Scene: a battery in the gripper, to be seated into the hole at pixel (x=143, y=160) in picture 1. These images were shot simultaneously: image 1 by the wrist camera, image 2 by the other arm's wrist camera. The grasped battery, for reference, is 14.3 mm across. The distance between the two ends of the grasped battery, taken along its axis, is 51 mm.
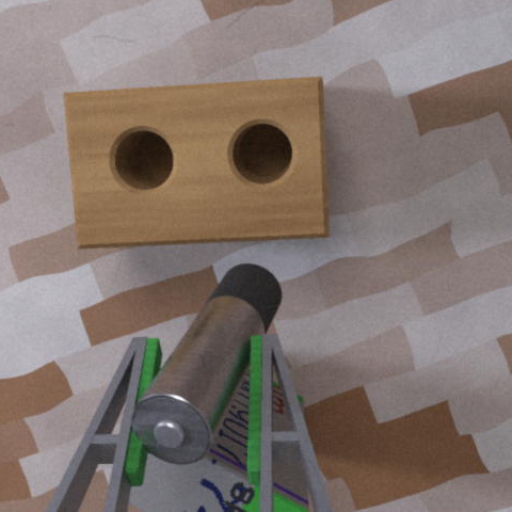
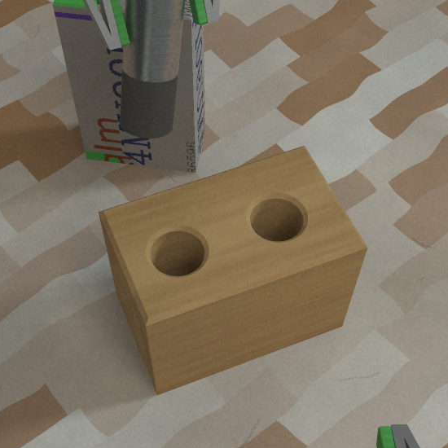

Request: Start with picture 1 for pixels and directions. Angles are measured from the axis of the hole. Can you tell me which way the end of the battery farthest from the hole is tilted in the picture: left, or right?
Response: Left
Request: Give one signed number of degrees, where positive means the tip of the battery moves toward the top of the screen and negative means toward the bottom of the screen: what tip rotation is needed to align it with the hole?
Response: -14
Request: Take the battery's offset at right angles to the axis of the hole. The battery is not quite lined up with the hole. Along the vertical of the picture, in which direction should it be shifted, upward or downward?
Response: Upward
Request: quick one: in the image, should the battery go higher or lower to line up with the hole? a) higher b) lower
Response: a
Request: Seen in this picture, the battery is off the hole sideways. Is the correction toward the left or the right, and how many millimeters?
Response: Toward the left, 28 mm
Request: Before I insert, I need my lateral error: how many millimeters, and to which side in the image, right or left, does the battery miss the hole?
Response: 28 mm, right
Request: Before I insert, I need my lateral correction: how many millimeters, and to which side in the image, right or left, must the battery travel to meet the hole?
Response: 28 mm, left
